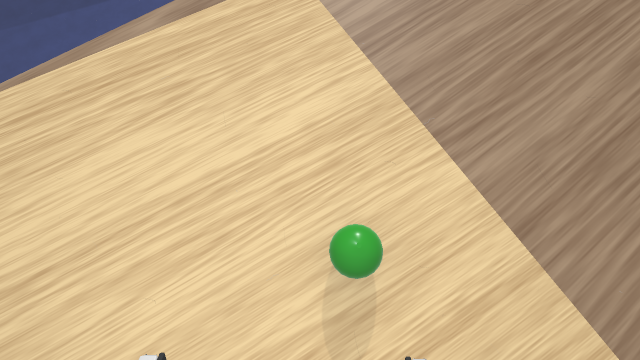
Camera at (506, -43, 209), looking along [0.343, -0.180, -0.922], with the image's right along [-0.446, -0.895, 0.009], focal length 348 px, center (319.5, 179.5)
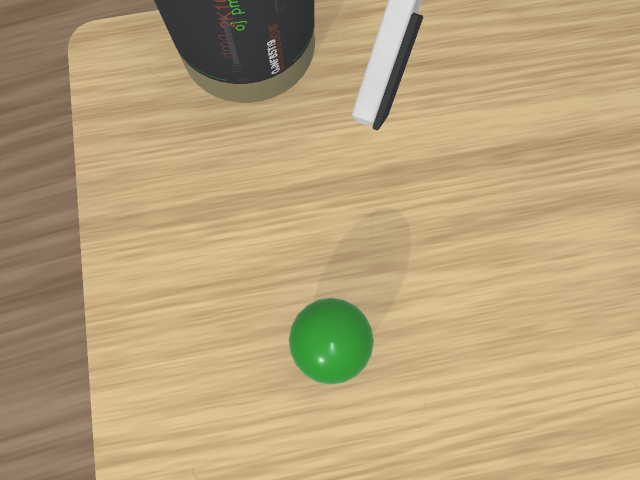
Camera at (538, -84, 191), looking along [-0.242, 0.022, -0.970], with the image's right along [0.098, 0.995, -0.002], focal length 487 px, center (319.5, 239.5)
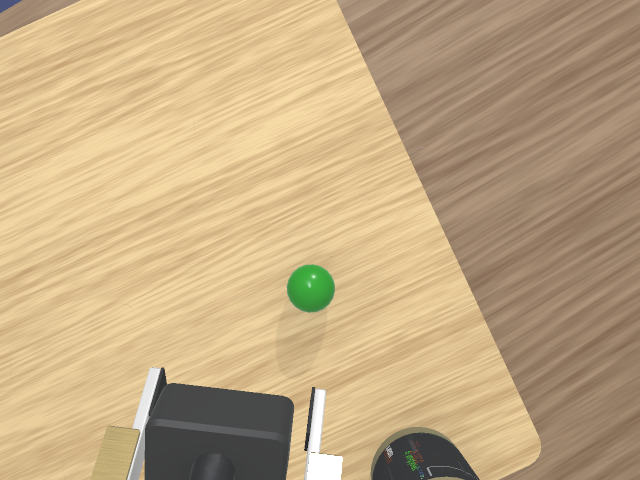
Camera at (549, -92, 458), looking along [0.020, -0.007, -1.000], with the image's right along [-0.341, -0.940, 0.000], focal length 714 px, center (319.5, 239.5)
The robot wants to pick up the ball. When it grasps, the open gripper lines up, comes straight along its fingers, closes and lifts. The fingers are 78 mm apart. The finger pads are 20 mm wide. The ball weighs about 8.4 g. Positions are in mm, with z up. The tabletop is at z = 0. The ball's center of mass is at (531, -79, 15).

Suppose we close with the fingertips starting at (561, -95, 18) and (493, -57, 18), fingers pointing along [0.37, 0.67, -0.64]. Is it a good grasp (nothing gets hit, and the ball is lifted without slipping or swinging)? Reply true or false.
true

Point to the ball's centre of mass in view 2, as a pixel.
(331, 340)
